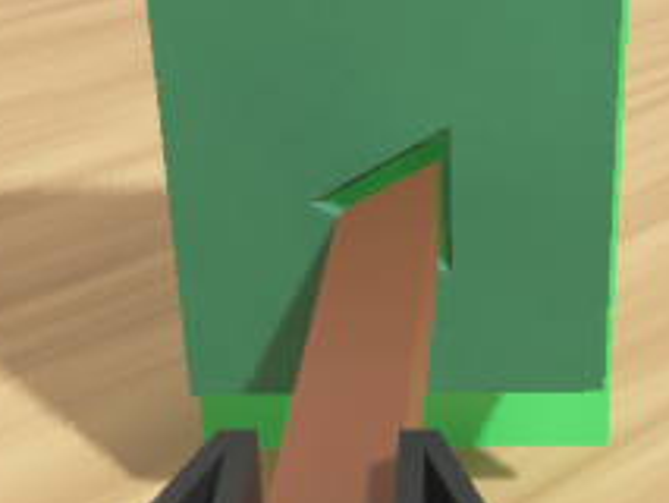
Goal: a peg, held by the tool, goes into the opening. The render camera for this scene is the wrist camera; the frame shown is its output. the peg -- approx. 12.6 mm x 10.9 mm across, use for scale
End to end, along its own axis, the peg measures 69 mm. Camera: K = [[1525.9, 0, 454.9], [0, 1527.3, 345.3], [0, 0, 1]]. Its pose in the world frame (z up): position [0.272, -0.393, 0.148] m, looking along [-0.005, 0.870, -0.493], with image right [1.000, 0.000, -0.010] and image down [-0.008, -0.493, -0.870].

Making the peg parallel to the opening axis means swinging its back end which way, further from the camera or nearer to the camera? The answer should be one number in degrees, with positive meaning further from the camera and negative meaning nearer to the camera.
0
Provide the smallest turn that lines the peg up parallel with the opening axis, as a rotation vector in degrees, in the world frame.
[0, 0, 2]
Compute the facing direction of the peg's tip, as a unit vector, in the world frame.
[0.04, 1.00, 0.00]
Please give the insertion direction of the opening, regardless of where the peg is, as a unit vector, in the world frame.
[0.00, 1.00, 0.00]
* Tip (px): (405, 214)
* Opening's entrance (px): (403, 202)
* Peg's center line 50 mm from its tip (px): (363, 472)
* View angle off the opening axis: 24 degrees
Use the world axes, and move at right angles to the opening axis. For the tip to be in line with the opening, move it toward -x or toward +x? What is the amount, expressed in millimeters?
-x, 0.2 mm
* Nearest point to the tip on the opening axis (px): (403, 204)
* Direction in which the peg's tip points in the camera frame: [0.04, -0.49, 0.87]
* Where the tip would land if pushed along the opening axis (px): (405, 212)
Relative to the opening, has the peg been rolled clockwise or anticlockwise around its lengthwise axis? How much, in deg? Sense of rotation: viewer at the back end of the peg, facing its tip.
Clockwise, 1 degree
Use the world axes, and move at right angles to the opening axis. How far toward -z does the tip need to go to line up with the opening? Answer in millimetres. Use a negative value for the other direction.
-1.2
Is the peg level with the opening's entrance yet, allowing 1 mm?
Yes
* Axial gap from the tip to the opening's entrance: 0.4 mm
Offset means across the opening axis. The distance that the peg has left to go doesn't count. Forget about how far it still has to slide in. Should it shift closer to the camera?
Yes
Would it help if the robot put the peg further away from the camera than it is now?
No
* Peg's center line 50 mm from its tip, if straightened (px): (387, 471)
